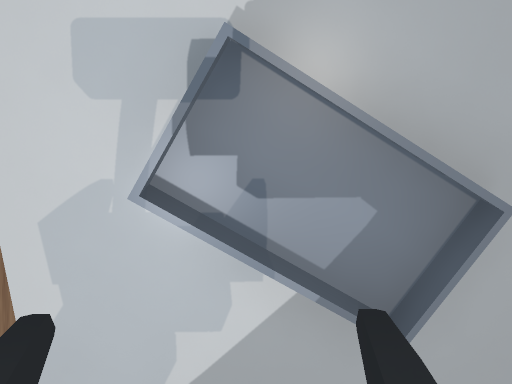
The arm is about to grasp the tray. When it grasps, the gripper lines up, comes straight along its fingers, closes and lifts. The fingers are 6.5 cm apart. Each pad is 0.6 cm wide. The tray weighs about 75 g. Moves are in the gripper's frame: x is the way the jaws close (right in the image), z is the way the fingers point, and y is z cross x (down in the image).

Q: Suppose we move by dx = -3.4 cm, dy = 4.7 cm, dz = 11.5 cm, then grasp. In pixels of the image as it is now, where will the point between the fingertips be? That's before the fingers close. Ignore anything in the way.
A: [162, 190]

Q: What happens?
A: It's held firmly, and lifts cleanly.

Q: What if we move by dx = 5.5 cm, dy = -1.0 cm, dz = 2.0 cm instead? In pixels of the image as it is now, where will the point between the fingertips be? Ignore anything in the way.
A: [437, 216]

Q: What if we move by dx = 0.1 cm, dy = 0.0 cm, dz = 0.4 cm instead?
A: [212, 301]

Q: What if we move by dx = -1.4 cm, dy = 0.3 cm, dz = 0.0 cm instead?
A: [140, 328]

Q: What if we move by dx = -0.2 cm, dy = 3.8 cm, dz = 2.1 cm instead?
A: [212, 341]

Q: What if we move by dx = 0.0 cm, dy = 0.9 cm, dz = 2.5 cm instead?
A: [215, 265]
